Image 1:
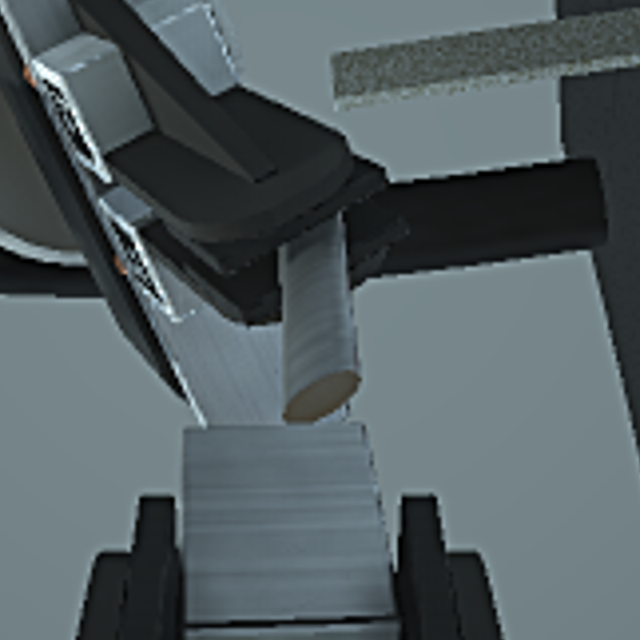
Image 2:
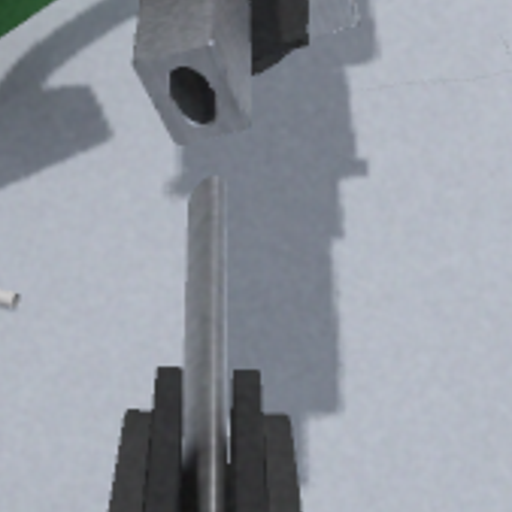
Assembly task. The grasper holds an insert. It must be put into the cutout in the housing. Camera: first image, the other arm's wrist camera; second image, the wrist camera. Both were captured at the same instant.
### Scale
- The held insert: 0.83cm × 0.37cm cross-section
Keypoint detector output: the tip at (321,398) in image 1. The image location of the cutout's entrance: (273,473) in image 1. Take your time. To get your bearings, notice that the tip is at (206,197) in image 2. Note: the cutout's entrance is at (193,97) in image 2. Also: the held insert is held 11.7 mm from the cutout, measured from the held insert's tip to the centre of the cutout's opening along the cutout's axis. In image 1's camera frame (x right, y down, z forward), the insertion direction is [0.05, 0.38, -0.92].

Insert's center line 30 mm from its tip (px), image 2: (203,443)

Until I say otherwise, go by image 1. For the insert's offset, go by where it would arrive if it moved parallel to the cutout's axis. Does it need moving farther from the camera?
No.

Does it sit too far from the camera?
Yes.

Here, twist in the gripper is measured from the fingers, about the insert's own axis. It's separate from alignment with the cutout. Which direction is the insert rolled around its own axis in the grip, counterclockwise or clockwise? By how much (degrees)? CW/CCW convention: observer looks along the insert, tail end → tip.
Clockwise, 16°

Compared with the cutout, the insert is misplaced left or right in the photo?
Right

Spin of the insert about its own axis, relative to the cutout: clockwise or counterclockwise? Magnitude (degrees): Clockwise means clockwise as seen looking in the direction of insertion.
Clockwise, 38°
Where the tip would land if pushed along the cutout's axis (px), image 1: (332,473)
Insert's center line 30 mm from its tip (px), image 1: (312,252)
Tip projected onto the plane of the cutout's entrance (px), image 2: (208,125)
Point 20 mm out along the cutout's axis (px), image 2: (186,229)

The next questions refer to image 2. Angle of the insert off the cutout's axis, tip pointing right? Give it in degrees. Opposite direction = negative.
-1

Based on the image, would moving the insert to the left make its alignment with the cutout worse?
No

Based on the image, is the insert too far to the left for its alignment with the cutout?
No
